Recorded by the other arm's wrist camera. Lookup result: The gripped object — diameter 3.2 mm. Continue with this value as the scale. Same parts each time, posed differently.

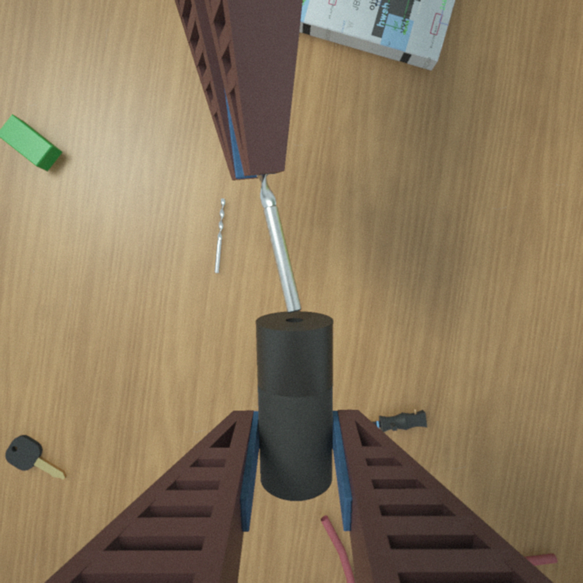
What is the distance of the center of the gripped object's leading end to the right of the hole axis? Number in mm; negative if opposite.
0.1
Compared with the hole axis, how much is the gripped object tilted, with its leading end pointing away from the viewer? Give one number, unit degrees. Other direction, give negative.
-12
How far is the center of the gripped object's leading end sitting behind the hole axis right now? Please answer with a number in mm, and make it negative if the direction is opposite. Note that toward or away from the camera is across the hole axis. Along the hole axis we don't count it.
-0.2
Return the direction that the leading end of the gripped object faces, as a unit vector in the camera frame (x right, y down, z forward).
[0.23, 0.97, -0.02]

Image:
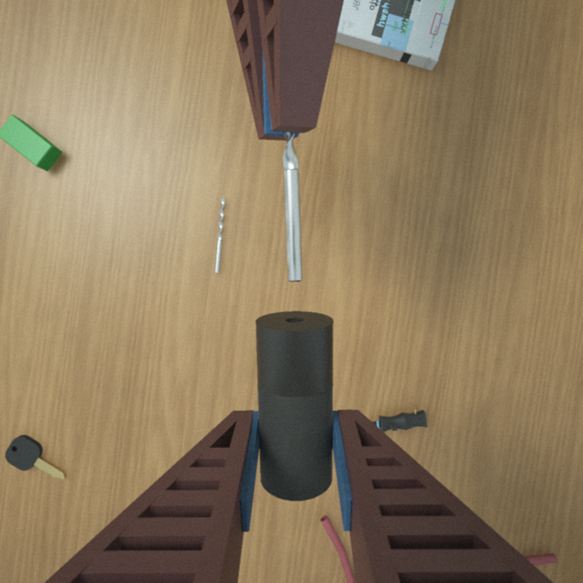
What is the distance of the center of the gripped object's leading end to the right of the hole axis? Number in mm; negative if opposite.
0.2
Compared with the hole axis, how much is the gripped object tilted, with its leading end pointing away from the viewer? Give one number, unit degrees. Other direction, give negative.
-5
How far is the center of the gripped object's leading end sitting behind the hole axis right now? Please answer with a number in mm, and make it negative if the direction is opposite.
0.0
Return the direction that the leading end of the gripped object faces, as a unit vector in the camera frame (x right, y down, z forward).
[0.04, 0.99, 0.10]

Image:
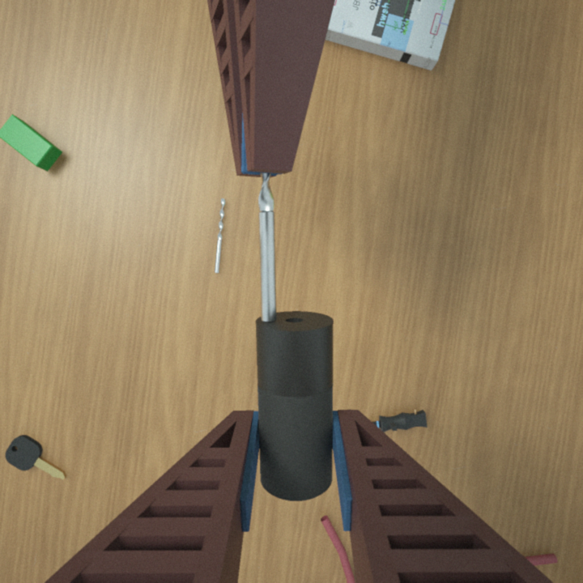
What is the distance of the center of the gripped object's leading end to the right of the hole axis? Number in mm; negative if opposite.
-5.3
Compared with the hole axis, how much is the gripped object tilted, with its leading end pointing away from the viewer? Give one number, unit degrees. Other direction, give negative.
0
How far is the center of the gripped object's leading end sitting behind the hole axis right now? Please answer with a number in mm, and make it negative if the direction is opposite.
-0.8
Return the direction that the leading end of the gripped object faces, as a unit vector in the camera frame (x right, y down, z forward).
[0.01, 0.98, 0.19]
